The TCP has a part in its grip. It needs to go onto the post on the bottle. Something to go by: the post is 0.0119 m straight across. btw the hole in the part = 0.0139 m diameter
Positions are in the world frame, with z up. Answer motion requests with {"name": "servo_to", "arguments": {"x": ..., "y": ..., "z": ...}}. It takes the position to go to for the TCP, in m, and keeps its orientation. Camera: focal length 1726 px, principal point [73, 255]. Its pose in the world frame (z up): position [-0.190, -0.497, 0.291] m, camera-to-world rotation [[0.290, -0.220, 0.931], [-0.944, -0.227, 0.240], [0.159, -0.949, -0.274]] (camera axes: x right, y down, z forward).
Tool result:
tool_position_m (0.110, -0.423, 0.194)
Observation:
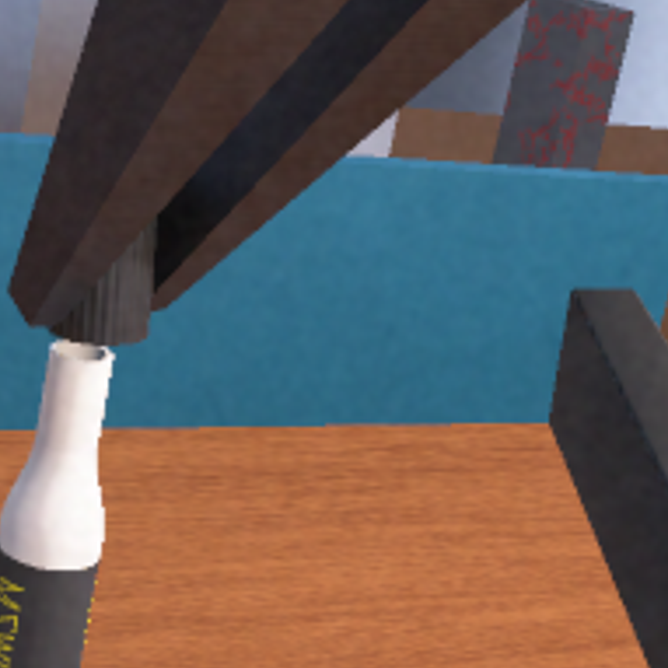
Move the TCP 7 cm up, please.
{"name": "servo_to", "arguments": {"x": 0.110, "y": -0.423, "z": 0.264}}
